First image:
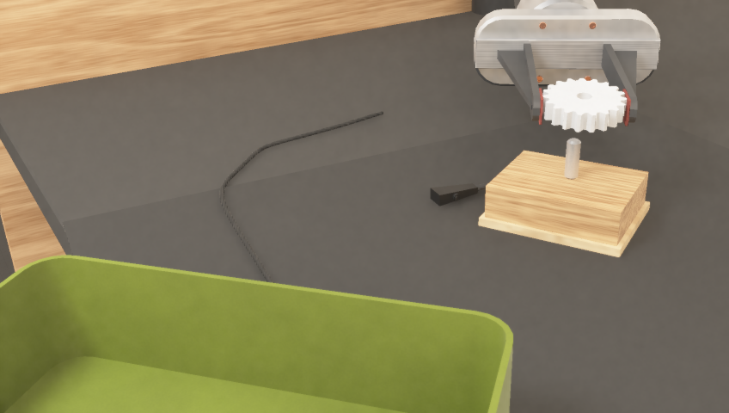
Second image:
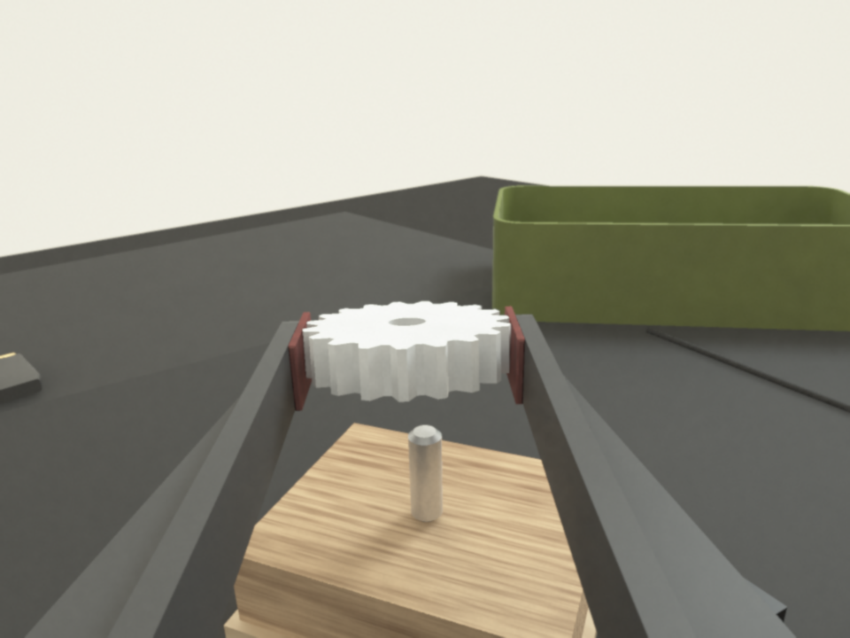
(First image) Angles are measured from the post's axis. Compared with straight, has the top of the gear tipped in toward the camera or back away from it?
It has tipped 9 degrees in toward the camera.
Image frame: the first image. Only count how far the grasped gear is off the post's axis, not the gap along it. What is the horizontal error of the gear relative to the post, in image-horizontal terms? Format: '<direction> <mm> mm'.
right 3.2 mm
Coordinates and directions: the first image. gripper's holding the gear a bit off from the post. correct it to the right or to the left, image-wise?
to the left
